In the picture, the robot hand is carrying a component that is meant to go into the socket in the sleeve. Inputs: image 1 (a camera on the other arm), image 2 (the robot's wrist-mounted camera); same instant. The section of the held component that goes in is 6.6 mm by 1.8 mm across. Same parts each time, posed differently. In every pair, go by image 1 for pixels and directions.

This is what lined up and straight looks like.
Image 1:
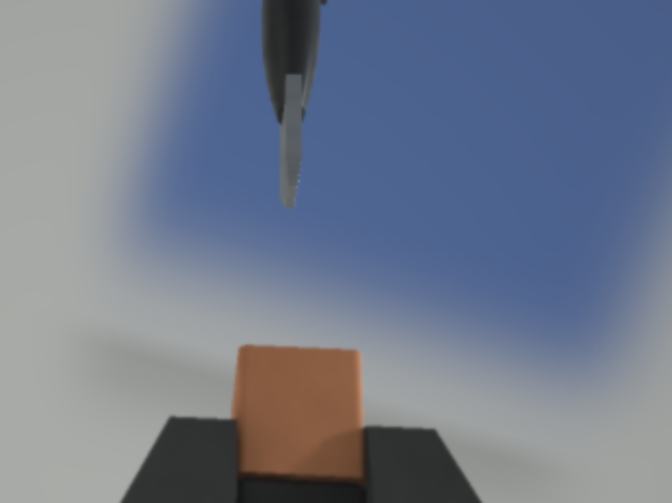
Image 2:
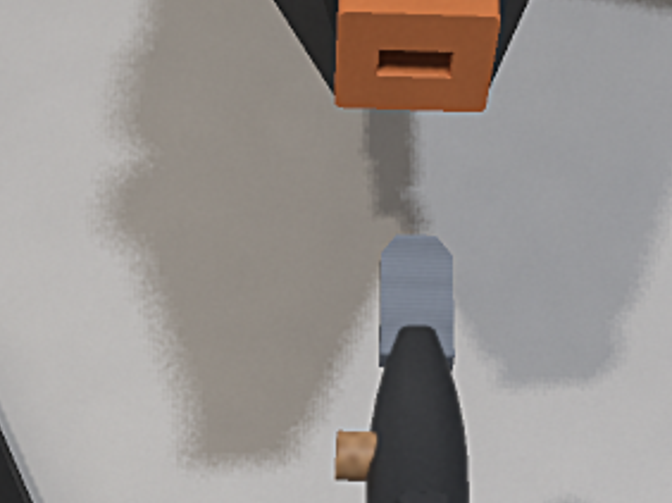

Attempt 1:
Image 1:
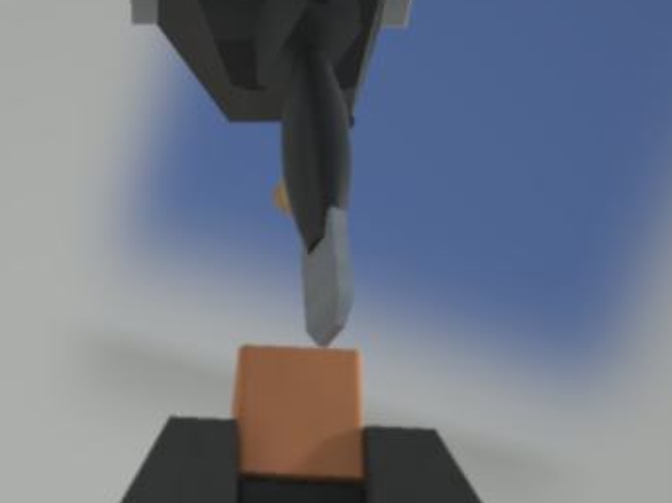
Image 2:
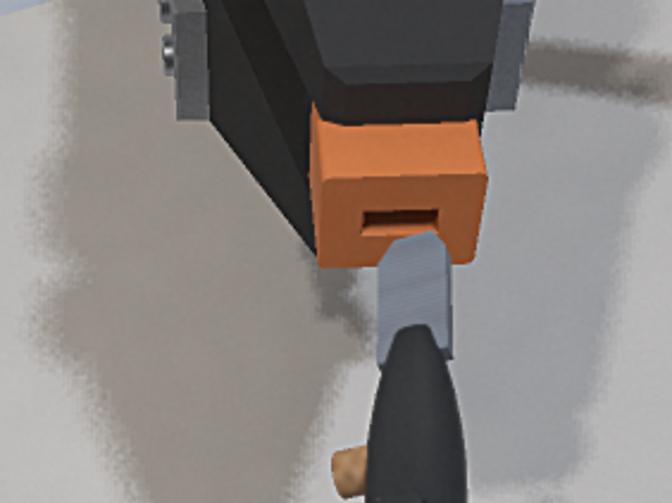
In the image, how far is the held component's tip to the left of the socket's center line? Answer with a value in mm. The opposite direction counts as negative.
-4.0
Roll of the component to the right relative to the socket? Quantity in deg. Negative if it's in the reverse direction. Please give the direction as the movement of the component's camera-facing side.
24
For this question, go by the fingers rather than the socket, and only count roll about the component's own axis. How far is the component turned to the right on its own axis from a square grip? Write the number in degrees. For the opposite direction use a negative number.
24
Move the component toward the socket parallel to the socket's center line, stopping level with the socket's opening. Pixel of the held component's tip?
(332, 394)
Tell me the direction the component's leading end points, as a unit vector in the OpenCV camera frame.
[-0.04, 0.82, -0.57]

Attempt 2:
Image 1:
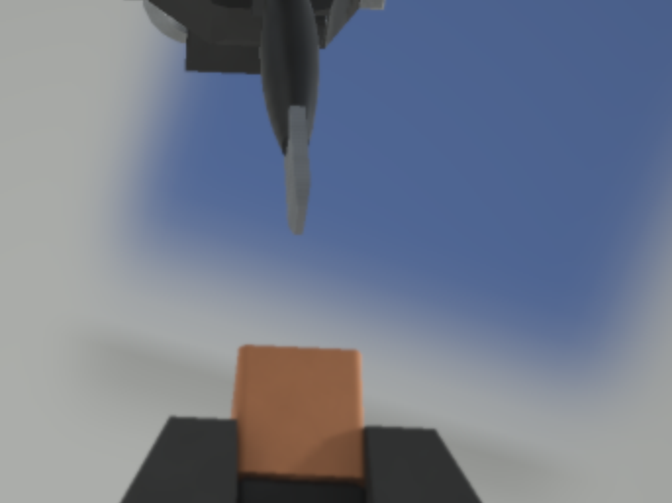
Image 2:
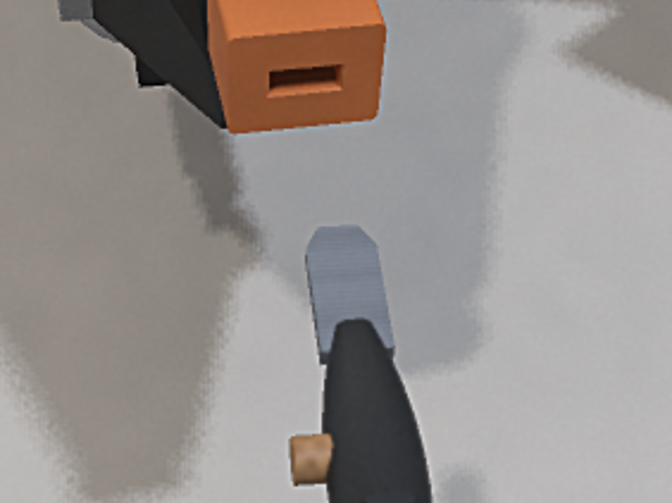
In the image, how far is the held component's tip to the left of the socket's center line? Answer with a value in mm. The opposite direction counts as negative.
-1.0
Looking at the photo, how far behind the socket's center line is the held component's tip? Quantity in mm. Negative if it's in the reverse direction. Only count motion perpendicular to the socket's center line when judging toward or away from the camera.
1.5
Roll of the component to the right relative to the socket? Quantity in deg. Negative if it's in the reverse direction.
1
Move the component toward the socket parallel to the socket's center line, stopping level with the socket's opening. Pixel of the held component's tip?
(301, 401)
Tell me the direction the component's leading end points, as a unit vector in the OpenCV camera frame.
[-0.03, 0.83, -0.55]

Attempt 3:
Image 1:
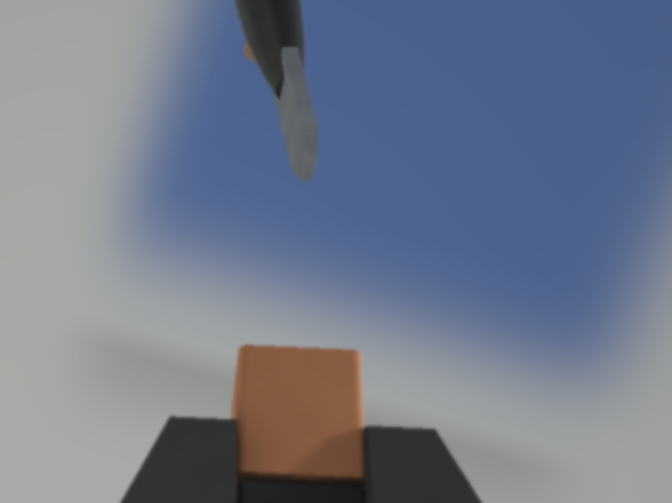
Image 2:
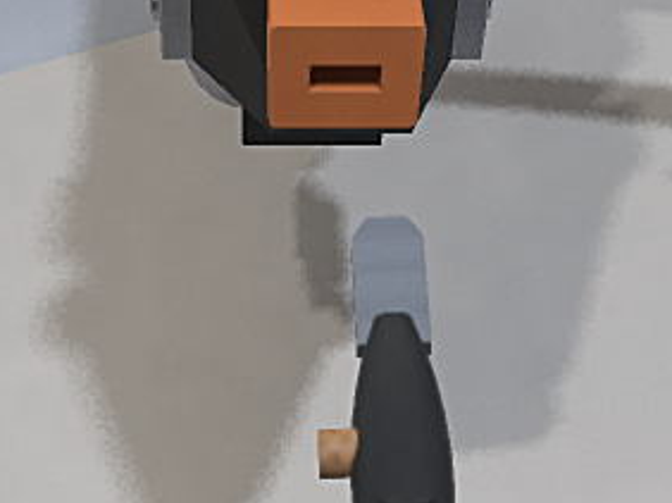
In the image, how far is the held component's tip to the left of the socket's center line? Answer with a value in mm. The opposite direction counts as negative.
-2.1
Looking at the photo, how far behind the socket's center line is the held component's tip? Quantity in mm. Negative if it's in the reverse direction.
-2.2
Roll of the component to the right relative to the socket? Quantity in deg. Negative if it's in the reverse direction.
4
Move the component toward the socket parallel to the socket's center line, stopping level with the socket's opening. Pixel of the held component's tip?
(312, 381)
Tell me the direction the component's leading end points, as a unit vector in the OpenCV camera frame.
[0.11, 0.87, -0.49]

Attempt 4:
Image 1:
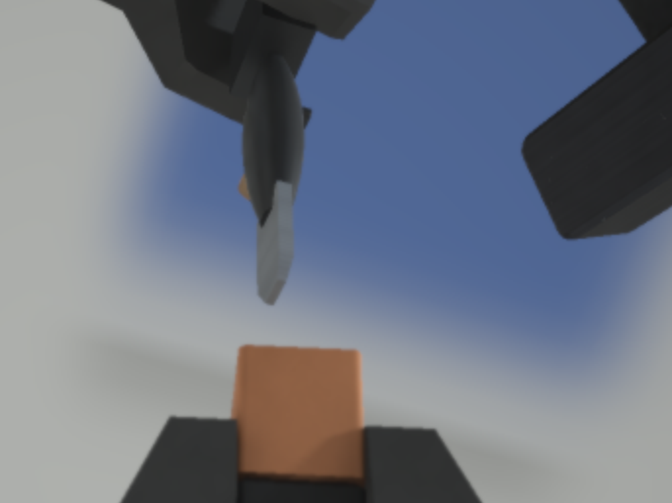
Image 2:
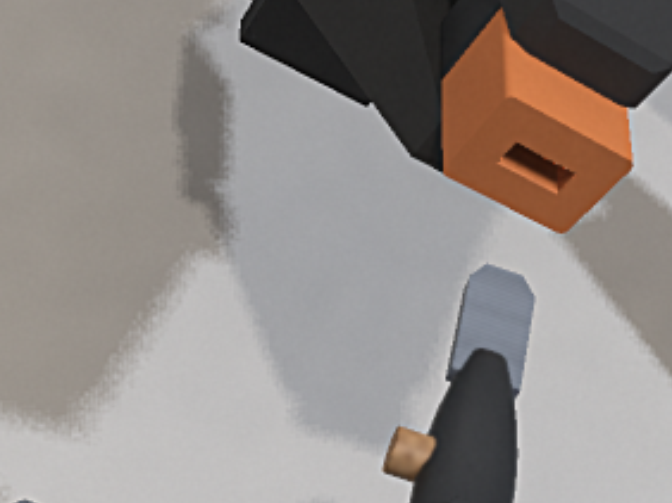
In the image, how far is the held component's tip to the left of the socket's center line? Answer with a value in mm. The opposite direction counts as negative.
1.6
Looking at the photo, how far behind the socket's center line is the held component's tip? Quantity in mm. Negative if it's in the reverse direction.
3.9
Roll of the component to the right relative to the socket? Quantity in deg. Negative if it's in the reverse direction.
16
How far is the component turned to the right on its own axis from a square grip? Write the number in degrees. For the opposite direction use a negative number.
-13
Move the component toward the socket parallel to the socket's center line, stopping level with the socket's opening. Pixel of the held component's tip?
(274, 413)
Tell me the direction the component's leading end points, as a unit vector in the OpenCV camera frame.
[-0.07, 0.77, -0.64]

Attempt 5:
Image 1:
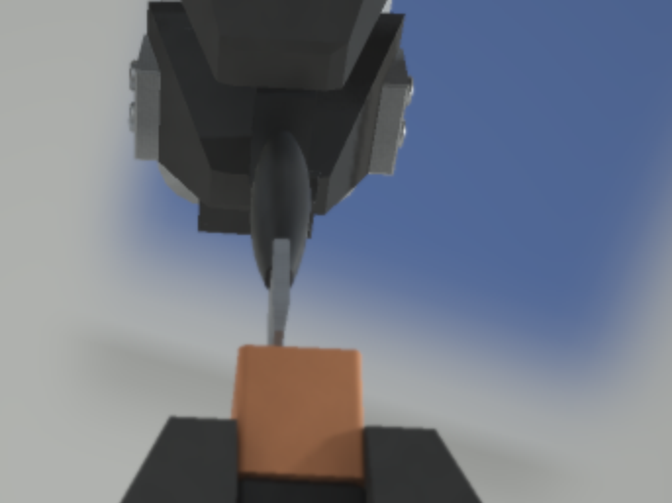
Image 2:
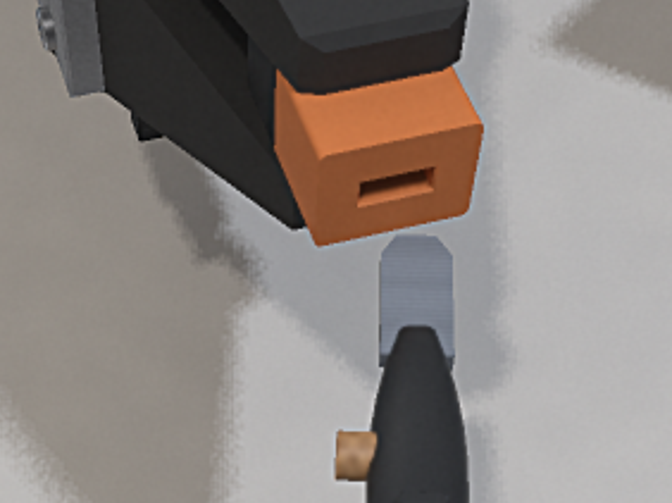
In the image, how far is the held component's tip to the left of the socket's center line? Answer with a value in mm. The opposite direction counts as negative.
1.4
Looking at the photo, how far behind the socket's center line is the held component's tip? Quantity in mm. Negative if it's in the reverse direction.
-0.2
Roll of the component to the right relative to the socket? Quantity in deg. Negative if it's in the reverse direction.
0
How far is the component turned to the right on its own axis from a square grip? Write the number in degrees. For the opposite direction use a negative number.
0
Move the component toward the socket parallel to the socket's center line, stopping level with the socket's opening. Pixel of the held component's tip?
(277, 392)
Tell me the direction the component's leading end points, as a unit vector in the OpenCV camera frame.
[-0.10, 0.66, -0.75]
